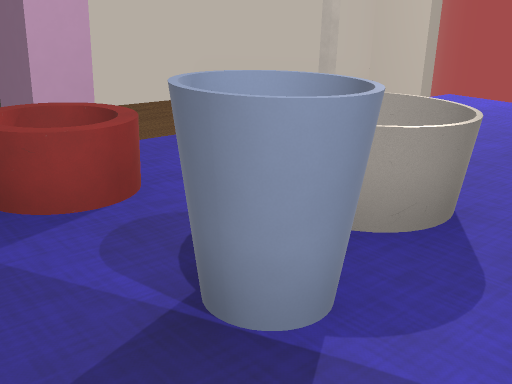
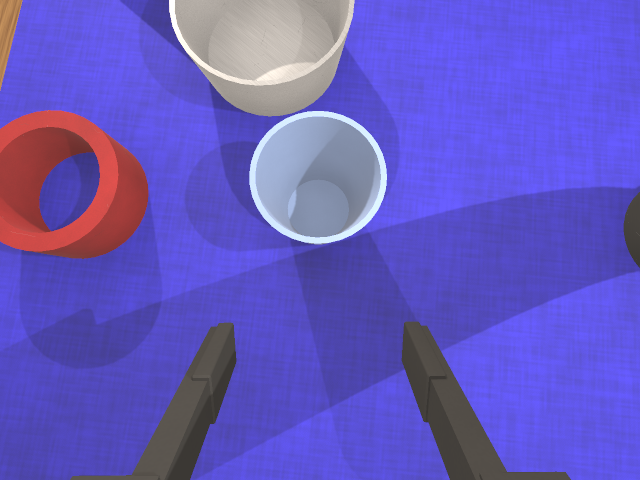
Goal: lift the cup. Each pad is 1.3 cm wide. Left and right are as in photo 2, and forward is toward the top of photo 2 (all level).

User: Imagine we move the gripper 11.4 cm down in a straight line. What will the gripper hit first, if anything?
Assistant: Nothing
